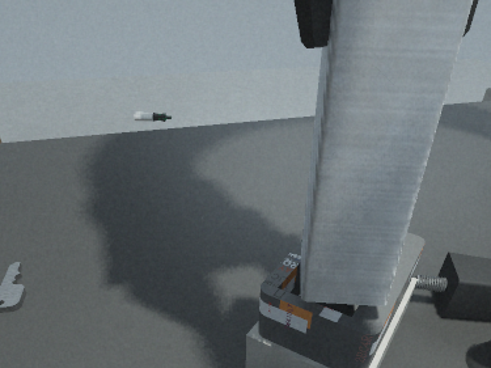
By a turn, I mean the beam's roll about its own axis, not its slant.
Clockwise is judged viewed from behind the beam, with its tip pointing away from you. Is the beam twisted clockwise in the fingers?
yes
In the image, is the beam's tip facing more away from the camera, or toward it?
away
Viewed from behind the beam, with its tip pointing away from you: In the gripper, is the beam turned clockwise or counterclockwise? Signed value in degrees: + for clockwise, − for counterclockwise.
+24.0
